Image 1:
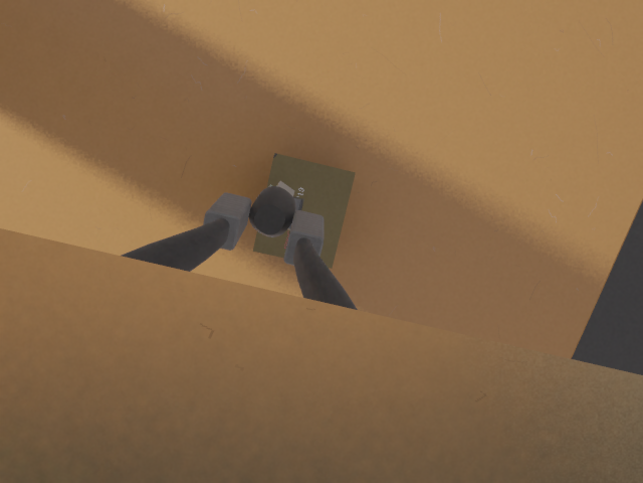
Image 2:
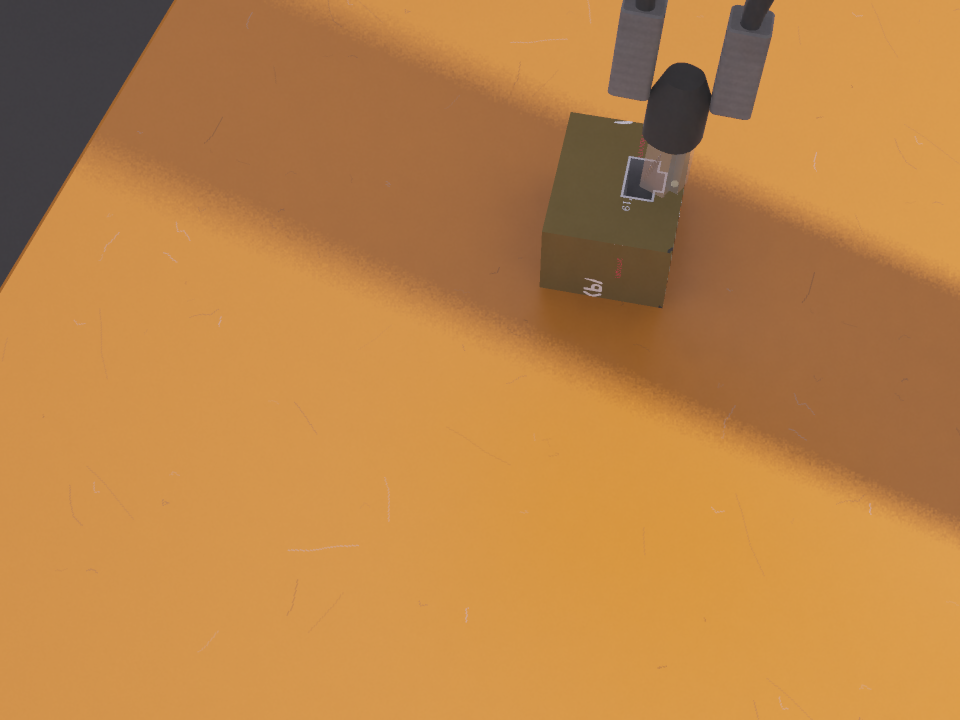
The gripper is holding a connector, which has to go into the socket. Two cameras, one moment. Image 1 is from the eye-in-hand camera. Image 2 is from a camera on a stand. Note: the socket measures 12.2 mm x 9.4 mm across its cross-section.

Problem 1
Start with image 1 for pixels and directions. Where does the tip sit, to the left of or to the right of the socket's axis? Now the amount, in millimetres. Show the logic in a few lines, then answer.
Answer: Tip at (278, 197), socket at (290, 213)
Gap along the axis ≈ 7.8 mm
Pushed straight in, it lands at (279, 196)
Its miss has a component of 10.7 px left
Scale that way ≈ 2.55 px/mm
Offset = 10.7 / 2.55 = 4.2 mm
So: left, 4.2 mm
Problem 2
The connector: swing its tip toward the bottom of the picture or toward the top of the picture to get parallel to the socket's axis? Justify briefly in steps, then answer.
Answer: Tip at (278, 197)
30 mm back along its center line: (270, 217)
If it were straight, that would be at (277, 205)
The difference has a component of 12.2 px toward the bottom of the picture
At about 3.15 px/mm, that's 12.2 / 3.15 = 3.9 mm
Its back end leans asin(3.9 / 30) = 7° that way, so its tip points toward the top of the picture
So: down
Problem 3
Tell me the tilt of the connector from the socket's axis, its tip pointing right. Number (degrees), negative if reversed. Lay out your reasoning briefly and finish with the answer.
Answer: Tip at (278, 197)
30 mm back along its center line: (270, 217)
If it were straight, that would be at (277, 205)
The difference has a component of 6.9 px left
At about 3.17 px/mm, that's 6.9 / 3.17 = 2.2 mm
Its back end leans asin(2.2 / 30) = 4° that way, so its tip points right
So: 4
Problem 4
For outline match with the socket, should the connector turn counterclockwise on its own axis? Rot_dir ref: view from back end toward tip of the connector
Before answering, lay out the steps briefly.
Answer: Across its tip, its midline runs from (269, 191) to (288, 204)
Matched to the socket, that would run from (267, 195) to (290, 200)
So it's rolled about 22° clockwise
So: yes
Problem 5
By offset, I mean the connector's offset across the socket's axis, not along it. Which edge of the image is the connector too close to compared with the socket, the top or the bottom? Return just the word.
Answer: top
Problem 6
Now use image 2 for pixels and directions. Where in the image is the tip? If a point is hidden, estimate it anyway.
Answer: (662, 179)
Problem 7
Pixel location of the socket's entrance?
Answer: (640, 178)
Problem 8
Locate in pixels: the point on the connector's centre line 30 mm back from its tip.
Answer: (682, 86)
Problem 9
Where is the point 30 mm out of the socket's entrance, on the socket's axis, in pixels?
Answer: (651, 100)
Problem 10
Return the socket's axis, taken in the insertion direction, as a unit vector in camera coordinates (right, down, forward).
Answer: [0.01, 0.52, 0.85]
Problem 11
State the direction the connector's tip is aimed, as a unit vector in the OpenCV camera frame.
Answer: [-0.06, 0.63, 0.78]
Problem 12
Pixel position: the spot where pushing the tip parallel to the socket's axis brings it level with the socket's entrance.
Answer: (659, 199)
